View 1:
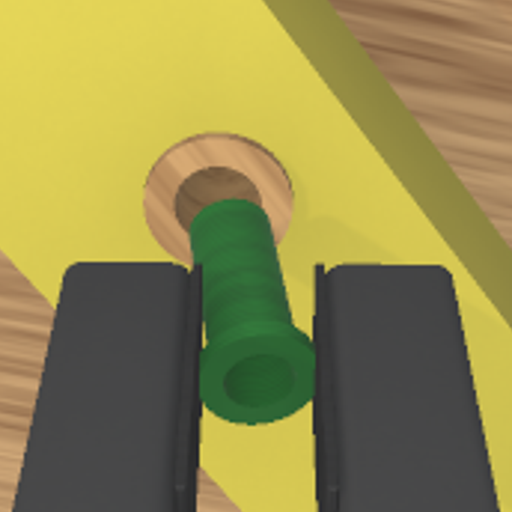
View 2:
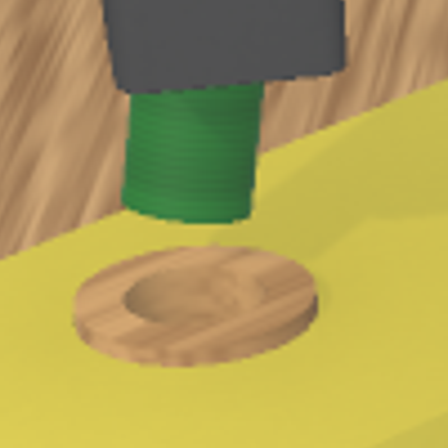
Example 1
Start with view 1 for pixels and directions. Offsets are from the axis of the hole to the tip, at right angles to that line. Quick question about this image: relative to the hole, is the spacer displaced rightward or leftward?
It's displaced rightward.
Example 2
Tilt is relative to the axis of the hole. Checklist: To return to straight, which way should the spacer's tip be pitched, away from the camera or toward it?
The tip should be pitched 10° away from the camera.
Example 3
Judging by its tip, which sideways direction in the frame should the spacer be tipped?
Right
